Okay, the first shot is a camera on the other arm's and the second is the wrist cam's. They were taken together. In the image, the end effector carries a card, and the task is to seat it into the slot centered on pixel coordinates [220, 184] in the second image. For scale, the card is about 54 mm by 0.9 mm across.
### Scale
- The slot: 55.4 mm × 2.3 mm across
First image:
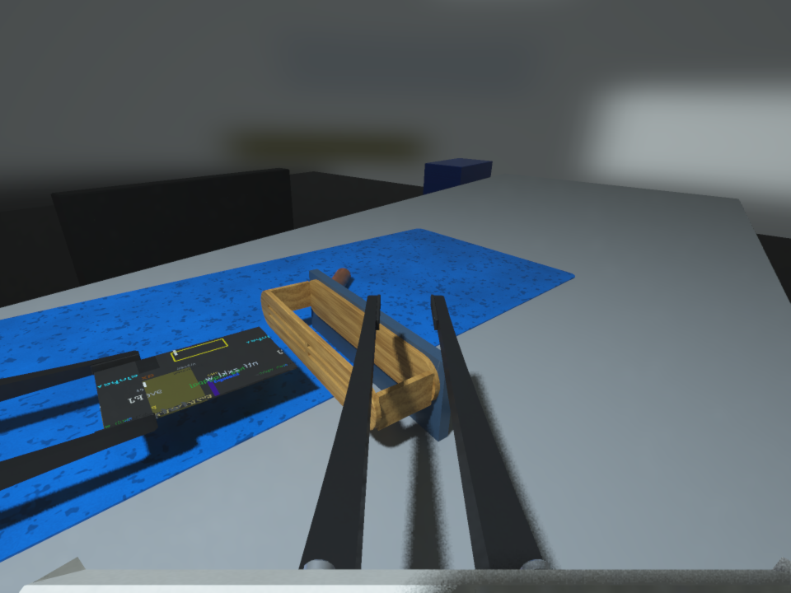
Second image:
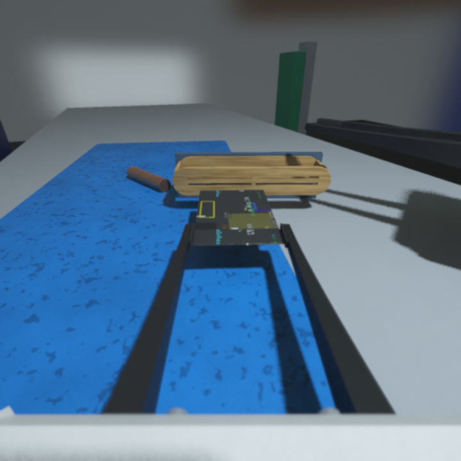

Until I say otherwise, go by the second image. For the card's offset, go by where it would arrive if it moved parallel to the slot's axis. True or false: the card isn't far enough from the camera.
False

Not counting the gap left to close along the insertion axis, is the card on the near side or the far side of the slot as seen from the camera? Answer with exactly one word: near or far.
far

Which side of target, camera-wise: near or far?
Far.

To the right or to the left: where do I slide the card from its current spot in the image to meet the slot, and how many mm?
To the left, 10.0 mm
